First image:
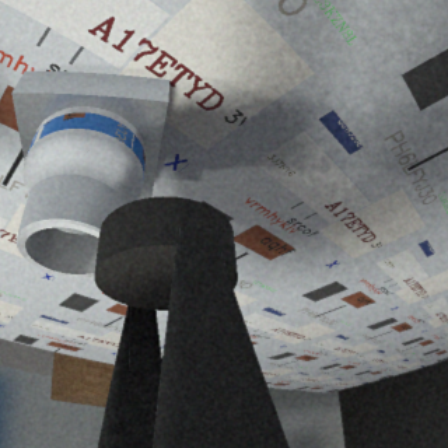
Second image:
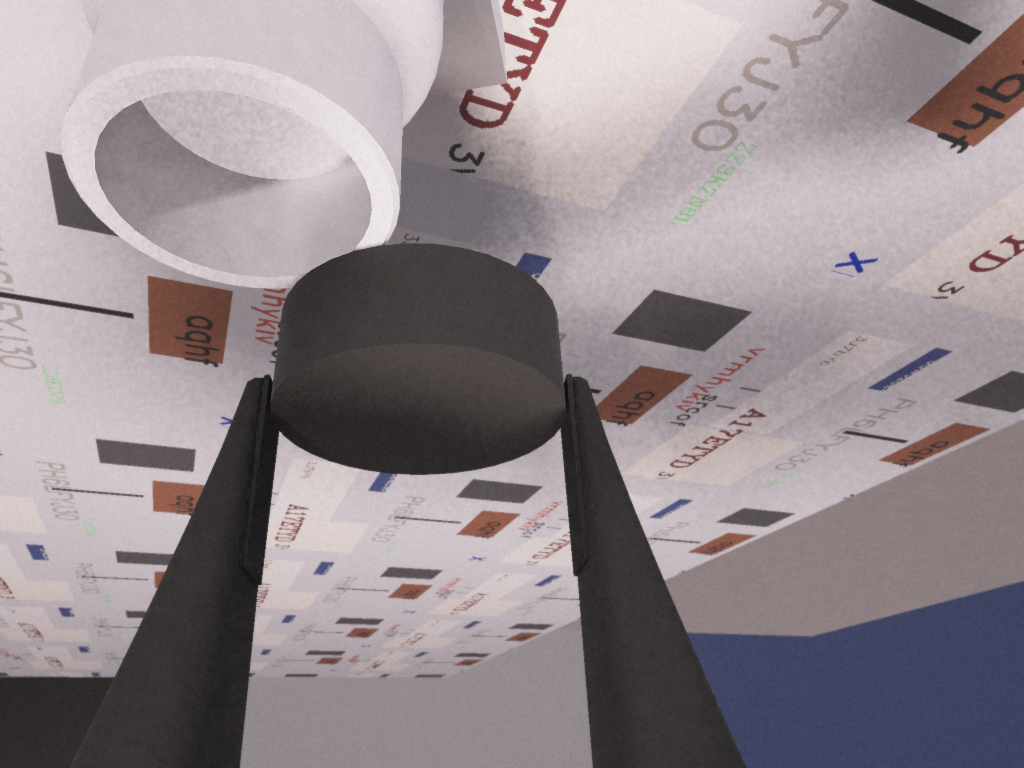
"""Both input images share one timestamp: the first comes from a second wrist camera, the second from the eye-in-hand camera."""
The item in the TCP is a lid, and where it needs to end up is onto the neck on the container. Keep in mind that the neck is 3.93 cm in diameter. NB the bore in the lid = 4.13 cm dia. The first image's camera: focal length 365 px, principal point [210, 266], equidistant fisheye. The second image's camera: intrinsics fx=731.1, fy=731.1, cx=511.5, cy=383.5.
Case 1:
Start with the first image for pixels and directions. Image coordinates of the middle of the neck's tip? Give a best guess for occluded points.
[68, 253]
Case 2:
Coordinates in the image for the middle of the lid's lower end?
[166, 238]
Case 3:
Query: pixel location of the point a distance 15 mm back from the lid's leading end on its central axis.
[166, 279]
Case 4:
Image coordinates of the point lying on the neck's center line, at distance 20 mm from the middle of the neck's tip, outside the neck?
[60, 305]
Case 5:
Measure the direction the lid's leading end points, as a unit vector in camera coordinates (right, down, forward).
[-0.05, -0.87, 0.48]
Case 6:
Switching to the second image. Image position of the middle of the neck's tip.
[240, 198]
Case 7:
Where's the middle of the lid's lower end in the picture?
[422, 330]
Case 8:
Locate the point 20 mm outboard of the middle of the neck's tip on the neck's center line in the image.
[216, 333]
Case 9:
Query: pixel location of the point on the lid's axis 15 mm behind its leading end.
[421, 412]
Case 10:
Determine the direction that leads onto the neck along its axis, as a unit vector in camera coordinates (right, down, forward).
[-0.05, -0.87, 0.48]
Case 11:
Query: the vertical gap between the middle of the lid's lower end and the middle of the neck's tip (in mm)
0.1 mm
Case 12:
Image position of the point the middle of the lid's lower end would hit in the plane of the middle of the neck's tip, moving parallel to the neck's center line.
[422, 329]
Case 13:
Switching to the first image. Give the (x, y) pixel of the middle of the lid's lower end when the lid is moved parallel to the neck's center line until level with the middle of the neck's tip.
[166, 238]
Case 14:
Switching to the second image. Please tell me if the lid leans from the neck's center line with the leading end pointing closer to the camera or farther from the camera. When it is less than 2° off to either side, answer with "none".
none
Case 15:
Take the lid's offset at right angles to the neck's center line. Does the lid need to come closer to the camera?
Yes.
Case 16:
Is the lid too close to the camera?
No.
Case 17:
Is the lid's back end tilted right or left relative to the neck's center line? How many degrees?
0°
